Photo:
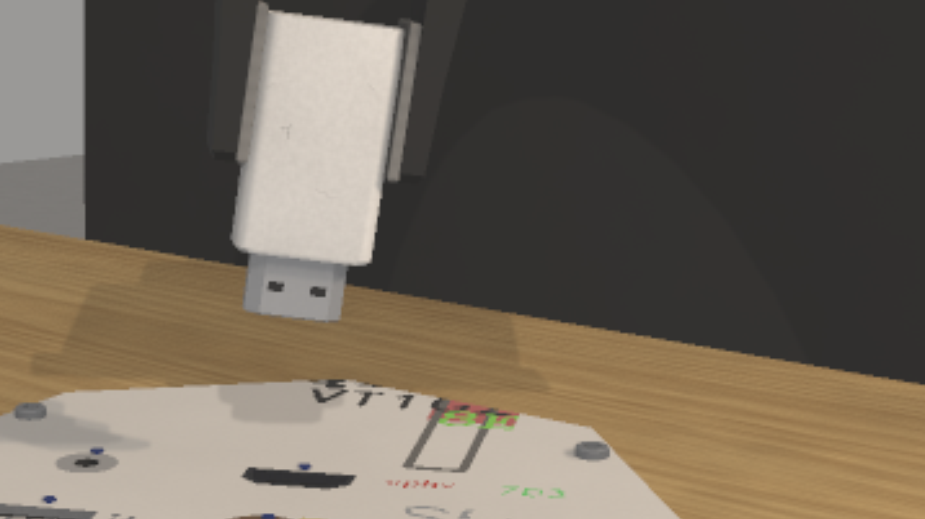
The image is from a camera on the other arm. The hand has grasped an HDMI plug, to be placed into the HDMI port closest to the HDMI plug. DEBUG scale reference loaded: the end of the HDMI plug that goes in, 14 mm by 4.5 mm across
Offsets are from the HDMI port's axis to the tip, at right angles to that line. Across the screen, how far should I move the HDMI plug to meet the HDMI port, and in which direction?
0.9 mm to the right
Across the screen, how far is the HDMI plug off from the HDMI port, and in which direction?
0.9 mm to the left
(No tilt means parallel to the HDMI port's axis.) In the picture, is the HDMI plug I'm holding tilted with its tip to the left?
Yes
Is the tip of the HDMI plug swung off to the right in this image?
No.
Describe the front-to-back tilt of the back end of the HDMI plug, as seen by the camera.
Leaning away from the camera
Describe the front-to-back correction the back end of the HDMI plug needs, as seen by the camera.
Leaning toward the camera
